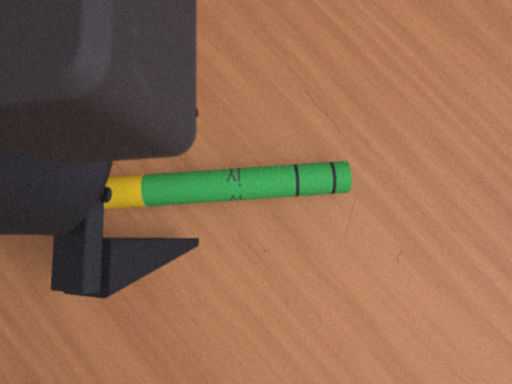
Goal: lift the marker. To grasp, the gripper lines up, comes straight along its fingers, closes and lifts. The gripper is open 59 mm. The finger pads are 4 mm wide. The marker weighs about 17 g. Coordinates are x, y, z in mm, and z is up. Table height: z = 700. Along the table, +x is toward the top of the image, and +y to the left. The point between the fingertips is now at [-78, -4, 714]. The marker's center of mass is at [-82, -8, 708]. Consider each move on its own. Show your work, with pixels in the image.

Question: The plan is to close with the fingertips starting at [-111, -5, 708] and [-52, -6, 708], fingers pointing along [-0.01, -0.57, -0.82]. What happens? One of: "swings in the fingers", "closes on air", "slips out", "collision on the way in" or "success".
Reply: Open fingertips: [198, 247] and [204, 130]
Their height above the table: 8 mm
Way in: clear.
The fingers overlap it by 12 mm from their tips.
Width at the pads: 15 mm
Once gripped, the pads press on it about 5° from head-on.
Weight: about 17 g
Center of mass: [205, 186]
The pads can hold that.
Answer: success

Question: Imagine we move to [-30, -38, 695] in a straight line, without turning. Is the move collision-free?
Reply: Path of the gripper's tip: [196, 176] to [265, 99]
Height above the table: 14 mm to -5 mm
After 24 mm, a finger hits the marker at [219, 201].
Answer: No

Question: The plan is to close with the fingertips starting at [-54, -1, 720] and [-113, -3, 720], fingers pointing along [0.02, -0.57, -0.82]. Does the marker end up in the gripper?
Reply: Open fingertips: [190, 124] and [190, 250]
Their height above the table: 20 mm
Way in: clear.
Between the pads: nothing. They close 4 mm short of it.
Answer: No
